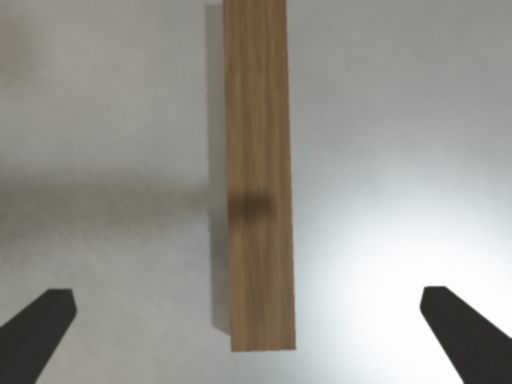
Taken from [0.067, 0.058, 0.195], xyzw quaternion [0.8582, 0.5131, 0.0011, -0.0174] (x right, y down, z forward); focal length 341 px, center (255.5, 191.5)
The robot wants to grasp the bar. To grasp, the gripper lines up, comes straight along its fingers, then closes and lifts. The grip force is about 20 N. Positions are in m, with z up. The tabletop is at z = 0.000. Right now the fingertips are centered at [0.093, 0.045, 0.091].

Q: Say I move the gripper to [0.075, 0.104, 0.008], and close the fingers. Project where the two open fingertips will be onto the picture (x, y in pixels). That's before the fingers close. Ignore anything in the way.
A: [234, 174] and [422, 174]

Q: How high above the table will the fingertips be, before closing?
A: 0.008 m

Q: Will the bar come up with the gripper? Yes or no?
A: No
